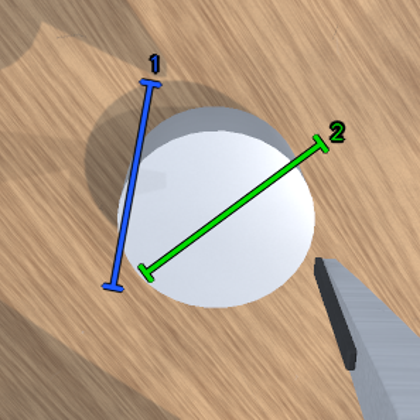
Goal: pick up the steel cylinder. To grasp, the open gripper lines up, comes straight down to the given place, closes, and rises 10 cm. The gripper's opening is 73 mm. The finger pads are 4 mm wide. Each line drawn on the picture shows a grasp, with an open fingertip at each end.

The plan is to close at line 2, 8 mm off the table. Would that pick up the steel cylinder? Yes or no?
Yes
